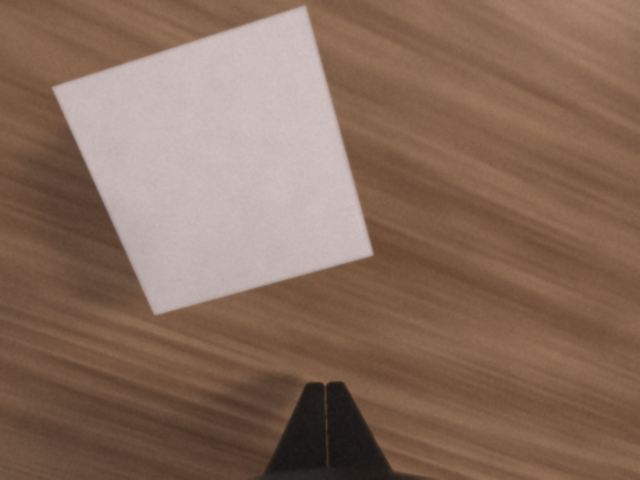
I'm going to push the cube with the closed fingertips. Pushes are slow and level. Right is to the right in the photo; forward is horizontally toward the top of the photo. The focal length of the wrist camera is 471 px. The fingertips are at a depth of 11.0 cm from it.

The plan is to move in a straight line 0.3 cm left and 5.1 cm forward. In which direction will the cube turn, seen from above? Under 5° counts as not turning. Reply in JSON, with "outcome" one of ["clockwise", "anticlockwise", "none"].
{"outcome": "anticlockwise"}

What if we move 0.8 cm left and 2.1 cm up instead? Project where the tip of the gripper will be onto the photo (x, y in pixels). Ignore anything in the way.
(287, 461)

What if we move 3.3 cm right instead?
(467, 390)

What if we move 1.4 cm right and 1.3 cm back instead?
(381, 438)
